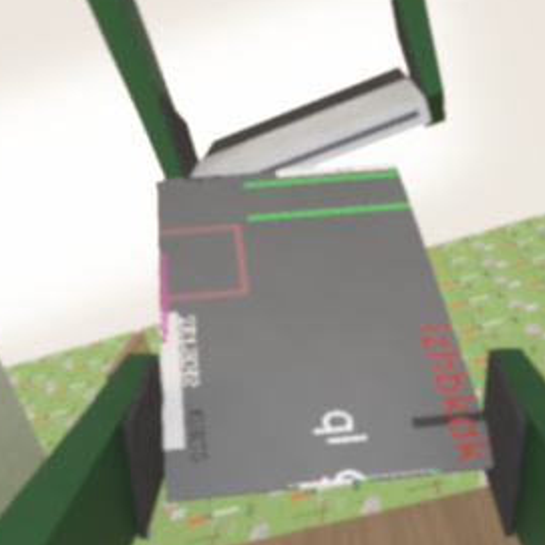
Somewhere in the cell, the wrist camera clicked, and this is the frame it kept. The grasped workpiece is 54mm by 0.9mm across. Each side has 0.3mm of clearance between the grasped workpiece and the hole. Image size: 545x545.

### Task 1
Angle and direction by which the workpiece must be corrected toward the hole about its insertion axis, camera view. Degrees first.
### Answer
19.3° counterclockwise
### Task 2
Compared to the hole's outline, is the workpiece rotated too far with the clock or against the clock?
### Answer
with
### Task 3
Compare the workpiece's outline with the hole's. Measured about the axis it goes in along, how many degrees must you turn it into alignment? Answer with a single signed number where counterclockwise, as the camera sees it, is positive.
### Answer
+19.3 degrees
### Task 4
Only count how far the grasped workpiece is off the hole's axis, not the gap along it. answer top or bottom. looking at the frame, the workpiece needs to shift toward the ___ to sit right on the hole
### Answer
top
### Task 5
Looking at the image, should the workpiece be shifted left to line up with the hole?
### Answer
No
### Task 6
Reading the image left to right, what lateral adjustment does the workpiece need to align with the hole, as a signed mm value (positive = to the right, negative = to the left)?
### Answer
+6 mm
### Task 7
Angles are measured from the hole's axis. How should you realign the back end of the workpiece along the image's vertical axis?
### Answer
Tilt it up
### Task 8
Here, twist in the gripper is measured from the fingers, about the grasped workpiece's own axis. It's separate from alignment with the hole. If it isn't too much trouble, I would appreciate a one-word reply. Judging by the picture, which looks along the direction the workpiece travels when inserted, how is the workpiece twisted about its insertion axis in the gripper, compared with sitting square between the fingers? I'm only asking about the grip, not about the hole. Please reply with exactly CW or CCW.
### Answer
CW
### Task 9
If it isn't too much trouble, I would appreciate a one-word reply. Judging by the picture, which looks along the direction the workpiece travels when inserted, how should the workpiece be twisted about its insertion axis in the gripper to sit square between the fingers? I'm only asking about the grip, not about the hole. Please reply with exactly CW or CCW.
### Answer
CCW
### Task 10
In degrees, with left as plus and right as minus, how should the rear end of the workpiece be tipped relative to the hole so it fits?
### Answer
+8.3°
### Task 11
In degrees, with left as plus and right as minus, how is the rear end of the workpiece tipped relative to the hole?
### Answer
-8.3°
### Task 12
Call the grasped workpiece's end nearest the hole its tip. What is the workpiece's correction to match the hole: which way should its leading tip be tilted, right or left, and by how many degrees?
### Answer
Right, 8.3 degrees
